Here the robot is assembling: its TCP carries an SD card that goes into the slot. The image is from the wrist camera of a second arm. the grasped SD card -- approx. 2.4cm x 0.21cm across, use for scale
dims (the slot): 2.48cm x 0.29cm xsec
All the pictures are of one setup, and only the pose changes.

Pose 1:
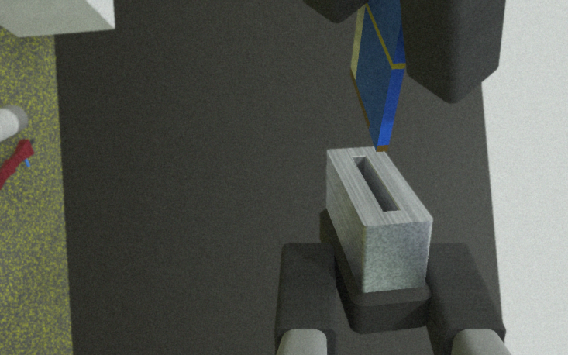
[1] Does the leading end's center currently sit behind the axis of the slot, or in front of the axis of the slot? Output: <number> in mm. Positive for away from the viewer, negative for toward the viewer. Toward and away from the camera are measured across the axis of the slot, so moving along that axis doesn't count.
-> 7.0
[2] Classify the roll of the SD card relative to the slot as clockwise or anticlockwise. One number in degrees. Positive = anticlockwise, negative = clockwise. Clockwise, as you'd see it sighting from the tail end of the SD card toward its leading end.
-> 0.1
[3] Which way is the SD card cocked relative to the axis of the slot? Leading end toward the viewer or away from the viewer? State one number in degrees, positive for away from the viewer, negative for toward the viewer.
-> 19.6
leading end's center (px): (367, 110)
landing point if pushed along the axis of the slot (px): (364, 165)

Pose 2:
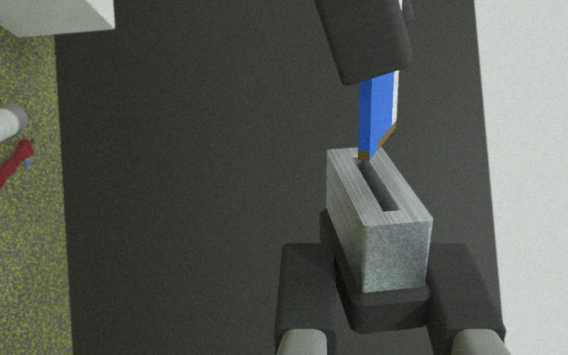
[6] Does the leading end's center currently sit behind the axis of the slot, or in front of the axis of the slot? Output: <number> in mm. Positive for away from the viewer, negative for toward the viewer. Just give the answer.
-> 3.9
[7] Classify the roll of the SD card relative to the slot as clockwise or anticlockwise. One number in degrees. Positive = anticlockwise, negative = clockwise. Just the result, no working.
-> -28.0
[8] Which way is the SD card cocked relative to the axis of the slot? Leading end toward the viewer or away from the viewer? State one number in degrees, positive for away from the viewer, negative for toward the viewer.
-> -5.7
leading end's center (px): (378, 143)
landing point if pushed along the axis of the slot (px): (376, 172)

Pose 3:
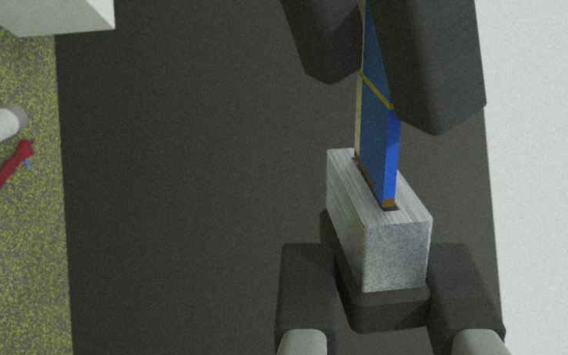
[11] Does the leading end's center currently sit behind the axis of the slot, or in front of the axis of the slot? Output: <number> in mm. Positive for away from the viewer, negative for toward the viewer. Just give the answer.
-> -0.1
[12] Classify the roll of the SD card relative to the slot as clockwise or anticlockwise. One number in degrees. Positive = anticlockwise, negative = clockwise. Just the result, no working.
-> -1.2
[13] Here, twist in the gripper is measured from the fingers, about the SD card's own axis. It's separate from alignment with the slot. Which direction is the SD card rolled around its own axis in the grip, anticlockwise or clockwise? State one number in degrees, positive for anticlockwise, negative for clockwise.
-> -20.7
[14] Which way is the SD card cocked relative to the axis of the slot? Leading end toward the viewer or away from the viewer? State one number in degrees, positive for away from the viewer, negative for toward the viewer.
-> -0.7
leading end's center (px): (372, 179)
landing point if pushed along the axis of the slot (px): (372, 180)

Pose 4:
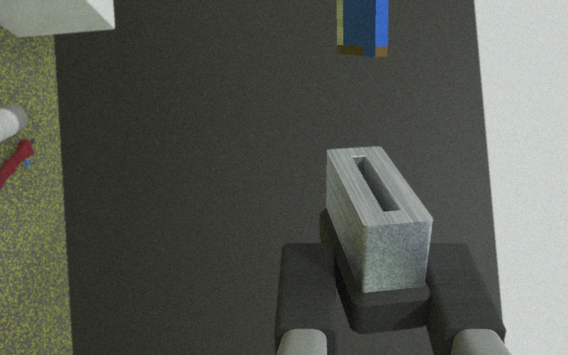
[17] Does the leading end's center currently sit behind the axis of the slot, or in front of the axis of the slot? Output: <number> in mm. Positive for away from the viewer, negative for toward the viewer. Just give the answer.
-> 5.7
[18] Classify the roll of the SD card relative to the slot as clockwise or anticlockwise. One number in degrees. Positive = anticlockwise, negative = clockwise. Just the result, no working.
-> 3.3
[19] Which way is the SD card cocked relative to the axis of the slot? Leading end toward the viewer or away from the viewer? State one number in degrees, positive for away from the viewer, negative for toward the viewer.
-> -10.6
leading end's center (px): (359, 55)
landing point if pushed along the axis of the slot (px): (355, 167)

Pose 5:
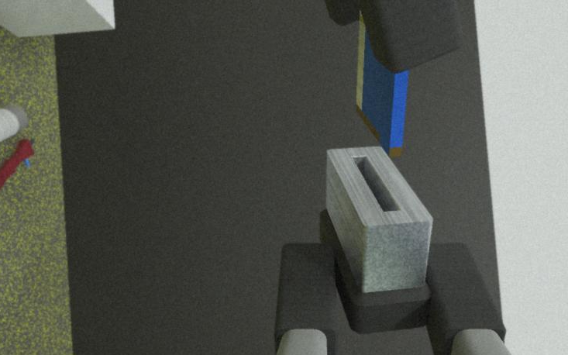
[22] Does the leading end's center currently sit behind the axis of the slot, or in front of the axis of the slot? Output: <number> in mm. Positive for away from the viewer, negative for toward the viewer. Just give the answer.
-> 0.0
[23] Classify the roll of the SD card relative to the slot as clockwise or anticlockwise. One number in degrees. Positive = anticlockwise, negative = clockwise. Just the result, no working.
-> 0.0
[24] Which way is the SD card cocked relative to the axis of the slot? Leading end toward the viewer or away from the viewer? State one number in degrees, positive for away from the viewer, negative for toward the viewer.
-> 0.0
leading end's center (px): (376, 132)
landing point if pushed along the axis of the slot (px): (373, 180)

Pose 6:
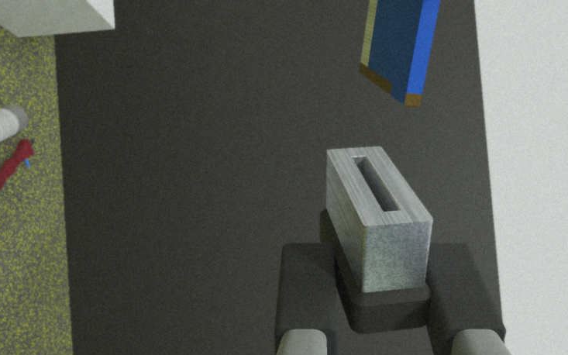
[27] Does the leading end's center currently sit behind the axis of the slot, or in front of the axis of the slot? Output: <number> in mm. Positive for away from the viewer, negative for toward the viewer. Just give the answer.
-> -16.2
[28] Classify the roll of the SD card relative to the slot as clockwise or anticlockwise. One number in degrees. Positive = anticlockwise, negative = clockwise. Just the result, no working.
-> 0.0
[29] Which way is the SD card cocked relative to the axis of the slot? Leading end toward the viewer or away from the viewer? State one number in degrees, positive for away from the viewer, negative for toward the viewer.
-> -6.3
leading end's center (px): (385, 88)
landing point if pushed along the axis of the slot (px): (376, 221)
